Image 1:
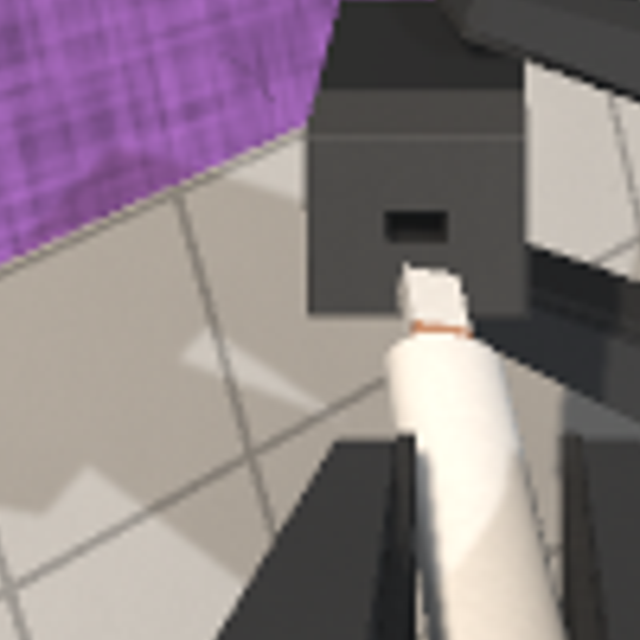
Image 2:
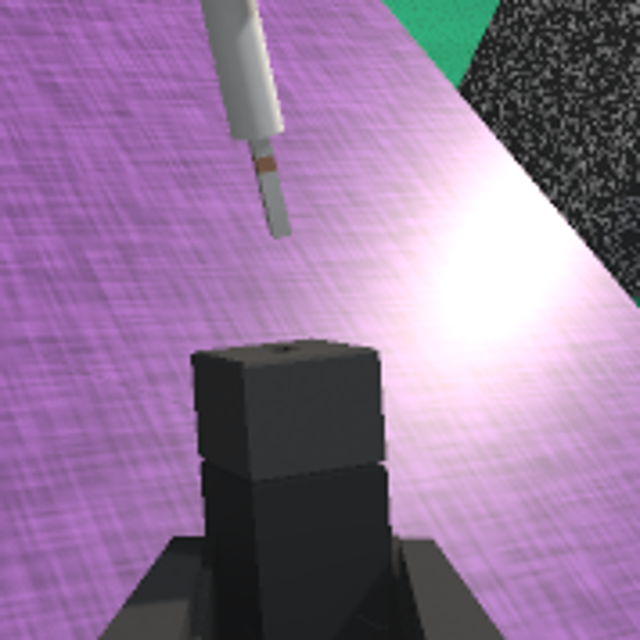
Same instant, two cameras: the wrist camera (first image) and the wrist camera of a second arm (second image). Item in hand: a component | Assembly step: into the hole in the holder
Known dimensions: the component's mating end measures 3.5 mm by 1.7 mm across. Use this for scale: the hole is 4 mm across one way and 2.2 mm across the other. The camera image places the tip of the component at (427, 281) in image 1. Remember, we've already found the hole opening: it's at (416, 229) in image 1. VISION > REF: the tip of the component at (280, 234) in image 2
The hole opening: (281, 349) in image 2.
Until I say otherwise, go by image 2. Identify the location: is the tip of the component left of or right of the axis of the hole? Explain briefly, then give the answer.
Tip at (280, 234), hole at (281, 349)
Gap along the axis ≈ 10.8 mm
Pushed straight in, it lands at (289, 350)
Its miss has a component of 7.7 px right
Scale that way ≈ 10.67 px/mm
Offset = 7.7 / 10.67 = 0.7 mm
=> Right

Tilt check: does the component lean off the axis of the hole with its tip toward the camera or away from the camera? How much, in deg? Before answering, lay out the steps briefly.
If it were straight, the component would be seen about 89° from end-on
It's seen about 78° from end-on
Its tail end leans 89 - 78 = 11° toward the camera, so its tip points away from the camera
=> Away, 11°

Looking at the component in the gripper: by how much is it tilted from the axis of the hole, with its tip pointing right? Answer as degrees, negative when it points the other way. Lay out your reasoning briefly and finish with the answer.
Tip at (280, 234)
20 mm back along its center line: (231, 16)
If it were straight, that would be at (264, 14)
The difference has a component of 32.8 px left
At about 11.22 px/mm, that's 32.8 / 11.22 = 2.9 mm
Its tail end leans asin(2.9 / 20) = 8° that way, so its tip points right
=> 8
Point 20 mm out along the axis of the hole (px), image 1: (406, 341)
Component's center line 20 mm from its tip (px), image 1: (466, 476)
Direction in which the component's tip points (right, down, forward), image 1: [-0.11, -0.46, 0.88]
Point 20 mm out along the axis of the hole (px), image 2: (265, 135)
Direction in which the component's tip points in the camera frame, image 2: [0.21, 0.93, 0.31]
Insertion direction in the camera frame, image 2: [0.07, 0.99, 0.11]
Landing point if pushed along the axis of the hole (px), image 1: (431, 224)
